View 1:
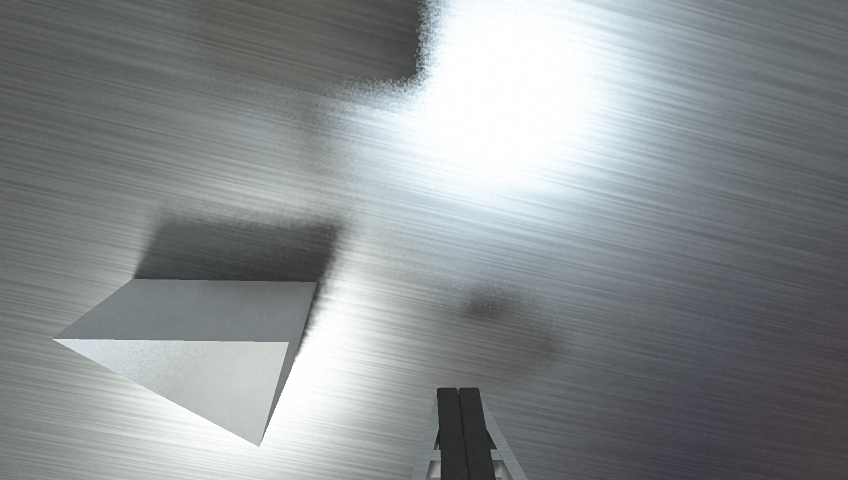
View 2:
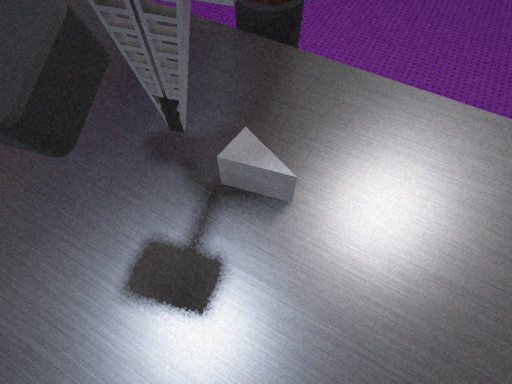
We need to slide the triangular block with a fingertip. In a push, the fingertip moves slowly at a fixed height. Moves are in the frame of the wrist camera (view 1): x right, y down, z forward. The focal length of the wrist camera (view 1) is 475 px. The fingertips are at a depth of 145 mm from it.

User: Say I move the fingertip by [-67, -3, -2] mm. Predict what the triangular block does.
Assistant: It slides, and turns clockwise by about 30° (seen from above).
